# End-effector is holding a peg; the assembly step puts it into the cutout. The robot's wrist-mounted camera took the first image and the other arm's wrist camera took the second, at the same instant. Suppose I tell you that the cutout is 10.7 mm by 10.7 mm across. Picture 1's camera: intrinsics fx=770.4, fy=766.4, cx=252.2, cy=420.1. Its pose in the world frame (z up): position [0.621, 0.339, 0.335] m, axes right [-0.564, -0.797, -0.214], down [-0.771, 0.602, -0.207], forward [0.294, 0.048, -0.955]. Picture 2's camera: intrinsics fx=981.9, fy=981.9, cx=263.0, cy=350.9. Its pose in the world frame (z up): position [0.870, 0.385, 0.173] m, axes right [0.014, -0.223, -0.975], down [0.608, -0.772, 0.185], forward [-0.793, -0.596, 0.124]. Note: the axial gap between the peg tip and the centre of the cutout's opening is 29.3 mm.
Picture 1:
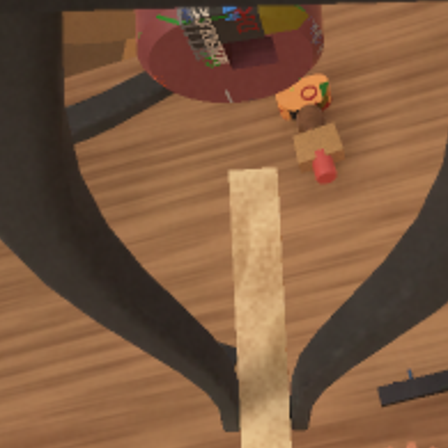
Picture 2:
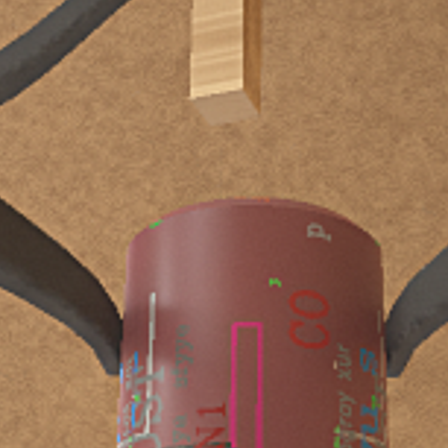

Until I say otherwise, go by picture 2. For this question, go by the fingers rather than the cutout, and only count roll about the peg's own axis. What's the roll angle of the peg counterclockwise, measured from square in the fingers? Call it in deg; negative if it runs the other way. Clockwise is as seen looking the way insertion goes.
2.3
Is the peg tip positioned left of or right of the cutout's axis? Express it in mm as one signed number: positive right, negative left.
-3.9
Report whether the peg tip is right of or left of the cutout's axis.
left
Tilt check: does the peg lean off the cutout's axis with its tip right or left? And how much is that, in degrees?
0.1 degrees left
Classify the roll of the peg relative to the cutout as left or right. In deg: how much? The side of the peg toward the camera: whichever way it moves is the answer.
7.3 degrees left
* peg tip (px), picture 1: x=254, y=178
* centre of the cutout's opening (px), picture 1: x=251, y=53
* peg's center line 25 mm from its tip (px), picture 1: x=259, y=296
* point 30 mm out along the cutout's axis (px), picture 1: x=258, y=188
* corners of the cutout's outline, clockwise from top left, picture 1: x=221, y=43, x=271, y=35, x=279, y=62, x=232, y=69
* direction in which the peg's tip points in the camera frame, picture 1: [-0.05, -1.00, 0.07]
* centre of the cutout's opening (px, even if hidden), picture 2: x=246, y=260
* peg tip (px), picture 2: x=225, y=108
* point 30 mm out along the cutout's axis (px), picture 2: x=248, y=102
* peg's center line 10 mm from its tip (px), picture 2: x=226, y=59
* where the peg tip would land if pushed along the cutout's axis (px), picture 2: x=222, y=261
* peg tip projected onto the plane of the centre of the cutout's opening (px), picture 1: x=247, y=43
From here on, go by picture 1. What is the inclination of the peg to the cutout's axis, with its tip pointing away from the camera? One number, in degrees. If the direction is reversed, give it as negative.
-0.2
